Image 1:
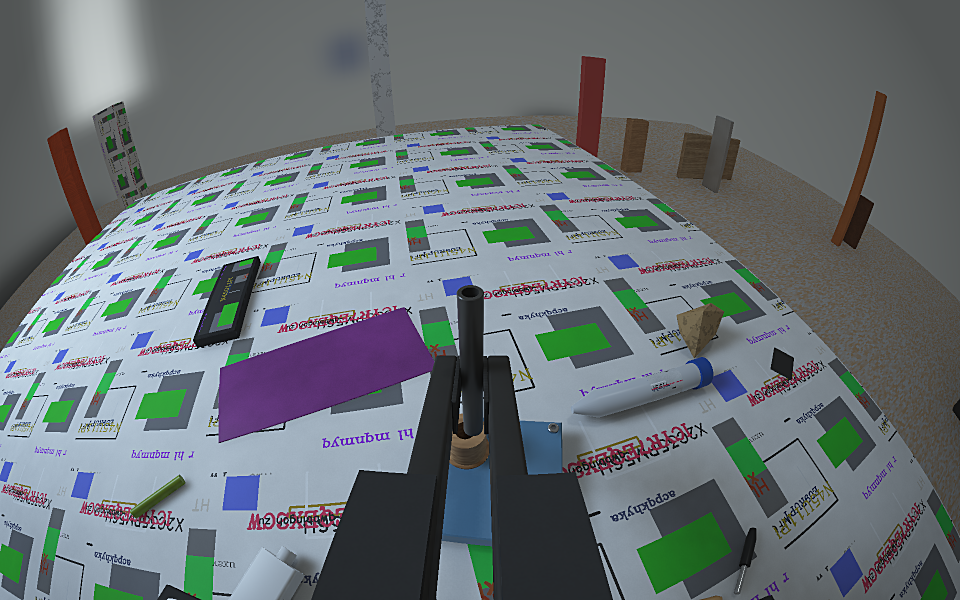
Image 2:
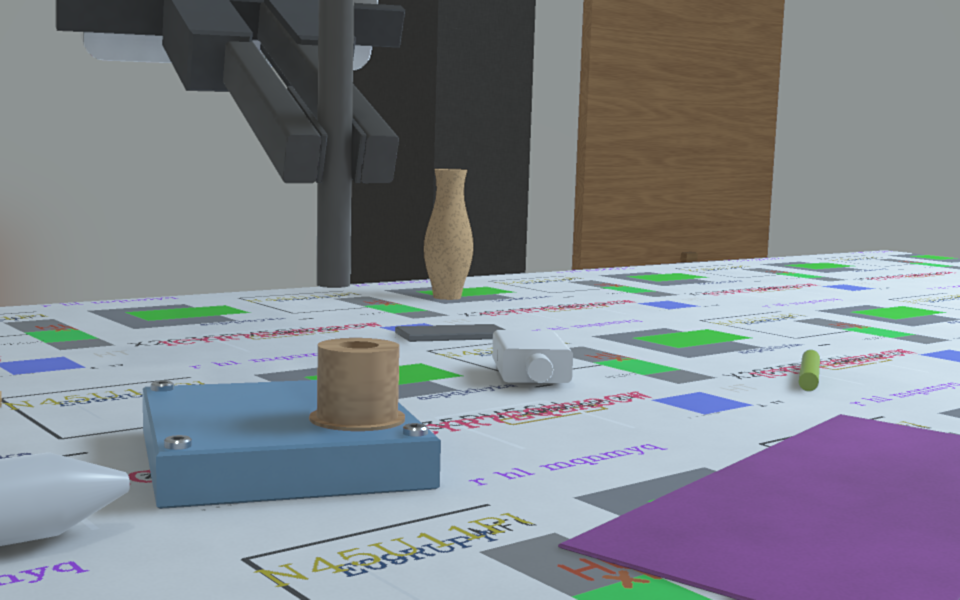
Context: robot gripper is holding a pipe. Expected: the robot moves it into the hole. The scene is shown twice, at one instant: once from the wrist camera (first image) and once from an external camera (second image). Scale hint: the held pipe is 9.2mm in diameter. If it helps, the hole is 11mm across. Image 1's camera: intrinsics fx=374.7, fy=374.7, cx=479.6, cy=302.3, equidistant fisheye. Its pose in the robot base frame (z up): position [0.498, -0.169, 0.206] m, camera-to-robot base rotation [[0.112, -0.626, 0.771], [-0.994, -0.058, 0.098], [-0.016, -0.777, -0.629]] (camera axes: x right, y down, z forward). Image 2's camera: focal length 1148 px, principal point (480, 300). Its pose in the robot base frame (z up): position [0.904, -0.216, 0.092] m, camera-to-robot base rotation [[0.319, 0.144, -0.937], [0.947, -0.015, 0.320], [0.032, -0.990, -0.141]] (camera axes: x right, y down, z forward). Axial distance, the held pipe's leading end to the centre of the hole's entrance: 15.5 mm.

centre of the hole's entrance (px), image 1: (465, 430)
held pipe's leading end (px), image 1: (473, 428)
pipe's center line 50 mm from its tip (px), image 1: (471, 355)
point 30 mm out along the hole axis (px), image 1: (462, 396)
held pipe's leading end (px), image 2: (333, 285)
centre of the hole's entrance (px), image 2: (358, 344)
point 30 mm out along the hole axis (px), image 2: (360, 235)
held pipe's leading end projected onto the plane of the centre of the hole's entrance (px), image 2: (332, 340)
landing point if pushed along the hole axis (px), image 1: (474, 443)

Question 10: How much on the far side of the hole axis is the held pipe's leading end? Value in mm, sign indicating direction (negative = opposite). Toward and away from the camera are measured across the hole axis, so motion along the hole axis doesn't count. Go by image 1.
-8.7

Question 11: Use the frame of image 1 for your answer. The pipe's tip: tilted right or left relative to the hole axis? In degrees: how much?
left, 1.1 deg

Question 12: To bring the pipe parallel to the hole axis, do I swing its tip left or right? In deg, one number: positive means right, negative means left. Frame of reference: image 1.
1.1

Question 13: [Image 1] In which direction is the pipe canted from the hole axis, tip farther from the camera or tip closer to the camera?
closer

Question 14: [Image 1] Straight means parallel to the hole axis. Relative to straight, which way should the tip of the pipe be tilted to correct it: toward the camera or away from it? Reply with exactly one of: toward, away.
away

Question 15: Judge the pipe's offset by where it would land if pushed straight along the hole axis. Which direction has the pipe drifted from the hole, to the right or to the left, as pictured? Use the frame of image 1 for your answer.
It has drifted to the right.

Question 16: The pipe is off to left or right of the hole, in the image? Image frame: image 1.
Right
